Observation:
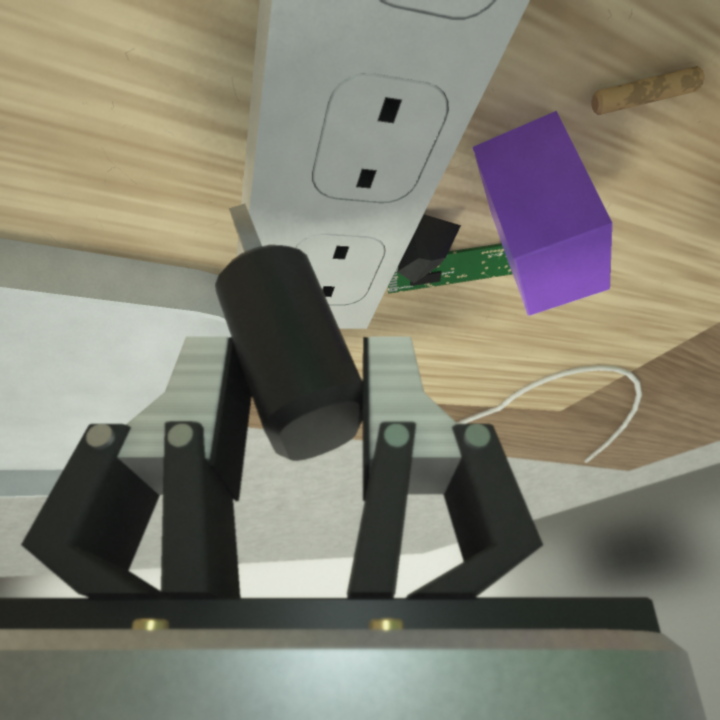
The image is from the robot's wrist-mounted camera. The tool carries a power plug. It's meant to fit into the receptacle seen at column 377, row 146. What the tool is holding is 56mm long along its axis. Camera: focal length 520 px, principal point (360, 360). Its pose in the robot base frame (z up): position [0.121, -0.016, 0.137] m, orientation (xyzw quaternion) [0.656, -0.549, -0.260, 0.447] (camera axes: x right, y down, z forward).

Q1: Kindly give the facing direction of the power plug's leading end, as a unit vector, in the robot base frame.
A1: [0.02, 0.25, -0.97]
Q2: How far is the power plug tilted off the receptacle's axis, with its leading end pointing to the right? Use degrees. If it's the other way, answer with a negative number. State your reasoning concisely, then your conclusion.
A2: Leading end at (246, 240)
50 mm back along its center line: (313, 411)
If it were straight, that would be at (257, 418)
The difference has a component of 53.3 px to the right
At about 4.56 px/mm, that's 53.3 / 4.56 = 11.7 mm
Its tail end leans asin(11.7 / 50) = 14° that way, so its leading end points to the left
Answer: -14
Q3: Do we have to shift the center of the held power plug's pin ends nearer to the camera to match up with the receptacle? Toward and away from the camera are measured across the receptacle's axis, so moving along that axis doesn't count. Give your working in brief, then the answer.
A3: Leading end at (246, 240), receptacle at (377, 146)
Gap along the axis ≈ 19.9 mm
Pushed straight in, it lands at (243, 186)
Its miss has a component of 21.3 px further from the camera
Scale that way ≈ 2.94 px/mm
Offset = 21.3 / 2.94 = 7.2 mm
Answer: Yes
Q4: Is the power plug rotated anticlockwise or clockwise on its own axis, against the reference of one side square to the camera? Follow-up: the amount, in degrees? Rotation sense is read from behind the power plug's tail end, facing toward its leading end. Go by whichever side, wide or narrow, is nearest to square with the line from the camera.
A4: 3° clockwise
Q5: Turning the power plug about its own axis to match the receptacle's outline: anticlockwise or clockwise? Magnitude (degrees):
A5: 15° clockwise
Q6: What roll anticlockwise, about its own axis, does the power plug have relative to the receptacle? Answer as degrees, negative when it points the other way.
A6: 15
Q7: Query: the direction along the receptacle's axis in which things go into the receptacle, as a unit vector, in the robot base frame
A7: [0.00, 0.00, -1.00]
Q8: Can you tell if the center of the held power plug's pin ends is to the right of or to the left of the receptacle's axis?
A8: Left
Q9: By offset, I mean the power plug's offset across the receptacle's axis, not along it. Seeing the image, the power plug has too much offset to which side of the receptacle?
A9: The left
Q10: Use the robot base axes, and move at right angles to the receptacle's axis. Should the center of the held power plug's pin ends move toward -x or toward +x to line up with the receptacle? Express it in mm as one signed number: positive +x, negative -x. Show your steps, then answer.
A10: Move to the right ≈ 37.8 mm, along [0.29, -0.96, 0.00]
Move further from the camera ≈ -7.3 mm, along [-0.96, -0.29, 0.00]
x: 37.8 × 0.29 + -7.3 × -0.96 = 18.0 mm
Answer: 18.0
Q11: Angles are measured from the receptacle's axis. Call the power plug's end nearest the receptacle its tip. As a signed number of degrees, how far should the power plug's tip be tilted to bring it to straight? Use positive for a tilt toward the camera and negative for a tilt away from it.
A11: -5°
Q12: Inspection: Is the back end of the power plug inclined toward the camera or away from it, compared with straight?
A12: The back end is inclined 5° away from the camera.
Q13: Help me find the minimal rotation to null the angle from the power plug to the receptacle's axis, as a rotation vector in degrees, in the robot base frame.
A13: [-15, 1, 0]
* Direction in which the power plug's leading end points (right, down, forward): [-0.38, -0.85, 0.36]
